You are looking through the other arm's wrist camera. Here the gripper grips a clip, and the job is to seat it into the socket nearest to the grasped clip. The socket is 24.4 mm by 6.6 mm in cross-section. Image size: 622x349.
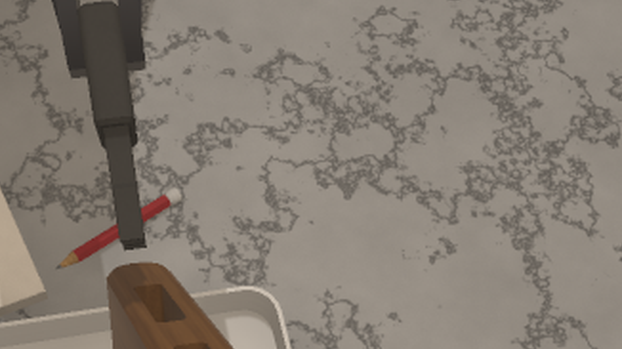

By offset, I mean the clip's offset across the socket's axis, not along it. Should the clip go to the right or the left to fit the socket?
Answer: It should go to the right.
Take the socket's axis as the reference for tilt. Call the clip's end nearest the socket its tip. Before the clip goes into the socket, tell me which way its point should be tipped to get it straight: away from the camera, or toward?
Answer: Away
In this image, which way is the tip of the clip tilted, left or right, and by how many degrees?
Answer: Right, 4 degrees
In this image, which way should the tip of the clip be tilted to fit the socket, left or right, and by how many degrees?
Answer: Left, 4 degrees
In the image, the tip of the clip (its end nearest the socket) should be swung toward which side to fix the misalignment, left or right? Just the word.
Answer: left
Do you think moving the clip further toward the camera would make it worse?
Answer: No
